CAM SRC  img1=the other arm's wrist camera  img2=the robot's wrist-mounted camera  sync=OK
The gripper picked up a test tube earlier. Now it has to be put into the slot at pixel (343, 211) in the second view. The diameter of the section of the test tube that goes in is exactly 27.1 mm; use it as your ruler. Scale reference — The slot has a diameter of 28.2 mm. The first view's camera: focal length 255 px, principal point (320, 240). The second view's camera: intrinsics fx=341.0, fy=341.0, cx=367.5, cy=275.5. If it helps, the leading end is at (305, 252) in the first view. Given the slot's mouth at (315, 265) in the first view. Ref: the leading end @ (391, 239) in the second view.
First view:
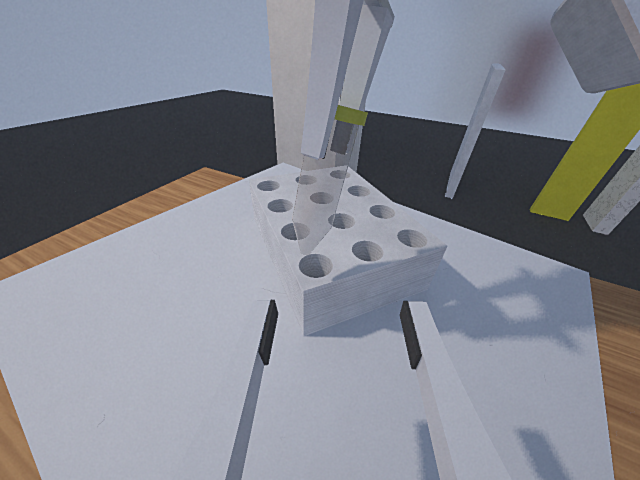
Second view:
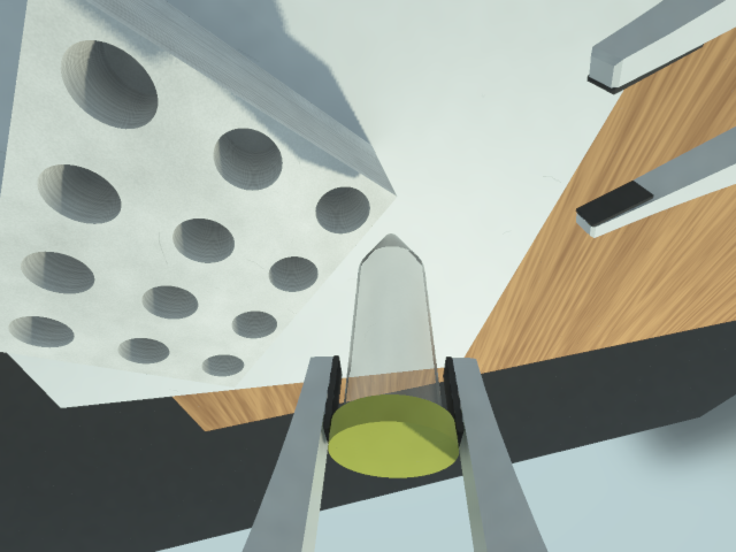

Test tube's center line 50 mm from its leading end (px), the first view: (320, 184)
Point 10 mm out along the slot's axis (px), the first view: (316, 256)
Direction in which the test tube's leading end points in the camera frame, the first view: [-0.22, 0.86, 0.46]
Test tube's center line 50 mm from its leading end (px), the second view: (391, 320)
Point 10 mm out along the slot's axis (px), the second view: (346, 222)
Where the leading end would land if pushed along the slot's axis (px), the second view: (377, 206)
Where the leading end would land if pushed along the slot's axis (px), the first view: (305, 279)

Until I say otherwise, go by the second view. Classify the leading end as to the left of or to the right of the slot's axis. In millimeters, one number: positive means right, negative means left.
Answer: +17.6

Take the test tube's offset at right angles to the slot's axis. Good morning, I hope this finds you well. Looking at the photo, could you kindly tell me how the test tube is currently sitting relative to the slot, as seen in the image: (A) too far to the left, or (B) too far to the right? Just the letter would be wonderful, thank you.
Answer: B

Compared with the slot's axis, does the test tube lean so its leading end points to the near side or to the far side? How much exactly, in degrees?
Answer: Far side, 8°

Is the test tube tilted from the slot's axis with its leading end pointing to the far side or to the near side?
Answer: Far side

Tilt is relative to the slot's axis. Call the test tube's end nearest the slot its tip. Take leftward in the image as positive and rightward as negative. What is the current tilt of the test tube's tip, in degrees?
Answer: -13°

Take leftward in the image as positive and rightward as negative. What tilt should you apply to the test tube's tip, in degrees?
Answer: 13°

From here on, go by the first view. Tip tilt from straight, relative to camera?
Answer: 11° toward the camera.

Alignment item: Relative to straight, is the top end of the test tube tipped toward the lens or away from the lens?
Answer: The top end is tipped 11° away from the lens.
